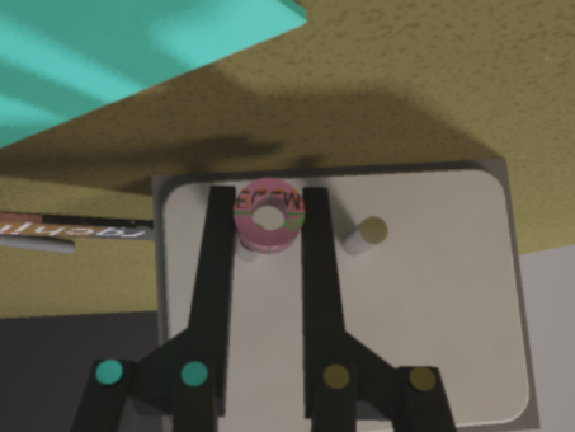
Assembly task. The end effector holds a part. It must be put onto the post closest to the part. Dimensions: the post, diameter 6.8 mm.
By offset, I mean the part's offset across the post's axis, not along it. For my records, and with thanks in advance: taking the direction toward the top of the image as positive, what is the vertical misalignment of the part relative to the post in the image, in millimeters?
+3.1 mm
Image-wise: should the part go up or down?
Down
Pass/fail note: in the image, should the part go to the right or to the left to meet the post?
To the left
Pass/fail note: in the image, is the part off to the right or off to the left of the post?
Off to the right
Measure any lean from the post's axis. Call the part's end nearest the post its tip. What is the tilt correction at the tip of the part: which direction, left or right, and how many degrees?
Left, 3°
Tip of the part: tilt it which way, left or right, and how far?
3° to the left
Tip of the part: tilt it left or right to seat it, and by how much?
Left by 3°
